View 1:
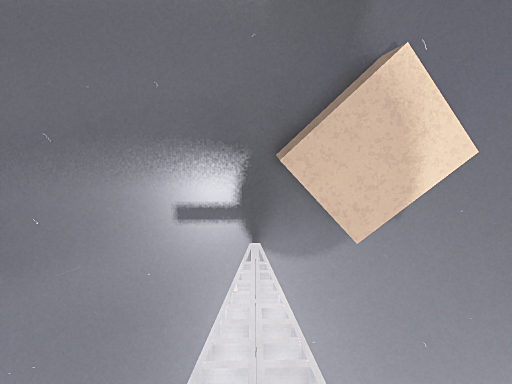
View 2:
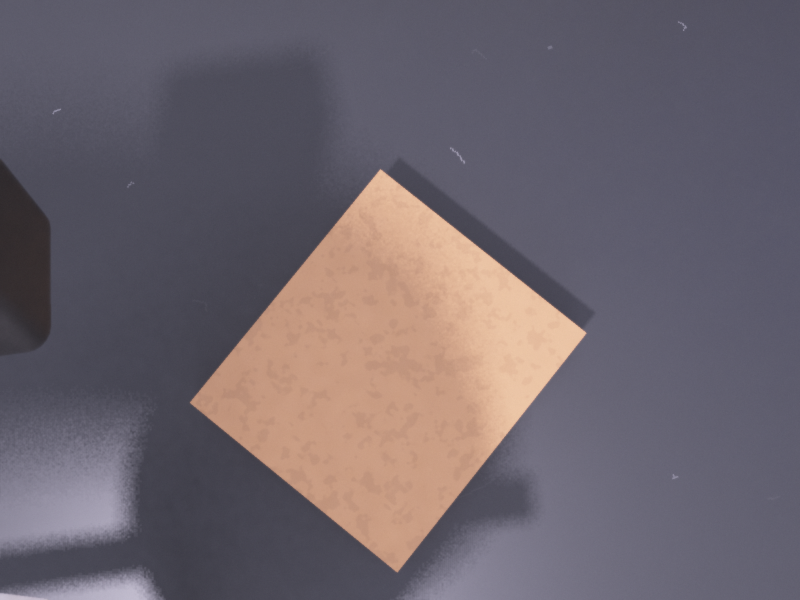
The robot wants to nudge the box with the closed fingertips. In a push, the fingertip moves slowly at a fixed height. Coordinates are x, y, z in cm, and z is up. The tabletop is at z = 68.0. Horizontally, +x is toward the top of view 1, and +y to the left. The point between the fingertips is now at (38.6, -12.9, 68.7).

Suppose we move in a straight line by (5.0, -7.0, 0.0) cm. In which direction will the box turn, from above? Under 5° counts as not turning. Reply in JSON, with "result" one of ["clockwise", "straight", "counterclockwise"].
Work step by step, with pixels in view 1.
The push goes from (254, 249) to (368, 177).
In view 1, it goes mostly right.
The center of mass is at (368, 153).
The push's line passes below the center of mass.
Pushing right, below the center of mass, turns it counterclockwise.
Answer: {"result": "counterclockwise"}

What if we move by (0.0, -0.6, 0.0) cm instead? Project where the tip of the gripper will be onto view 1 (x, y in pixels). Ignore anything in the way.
(263, 249)
